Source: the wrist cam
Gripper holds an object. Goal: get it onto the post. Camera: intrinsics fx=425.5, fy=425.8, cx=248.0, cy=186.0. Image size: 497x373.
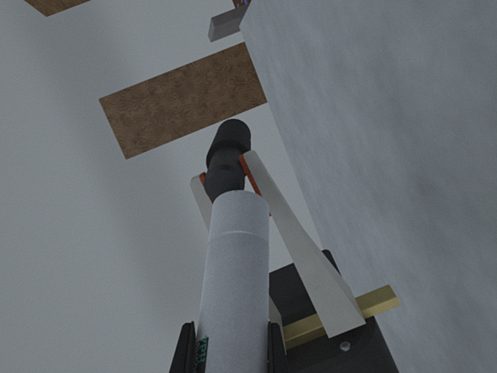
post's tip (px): (224, 185)
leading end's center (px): (241, 208)
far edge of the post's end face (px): (222, 200)
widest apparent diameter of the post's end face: 32 px
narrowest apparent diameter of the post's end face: 31 px
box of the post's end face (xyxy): [207, 170, 240, 200]
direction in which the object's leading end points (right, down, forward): [0.04, -0.74, 0.67]
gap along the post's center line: 1.3 cm
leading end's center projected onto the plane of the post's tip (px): (241, 198)
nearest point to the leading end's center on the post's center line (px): (222, 194)
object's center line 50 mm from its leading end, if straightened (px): (238, 266)
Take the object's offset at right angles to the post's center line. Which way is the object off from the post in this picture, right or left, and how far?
Right, 8 mm
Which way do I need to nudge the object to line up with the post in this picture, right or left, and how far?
Left, 8 mm
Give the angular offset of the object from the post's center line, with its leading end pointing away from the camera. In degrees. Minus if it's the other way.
-31
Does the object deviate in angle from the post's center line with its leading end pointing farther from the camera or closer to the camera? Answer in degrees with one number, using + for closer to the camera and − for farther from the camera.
31
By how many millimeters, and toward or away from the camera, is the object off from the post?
5 mm away from the camera.
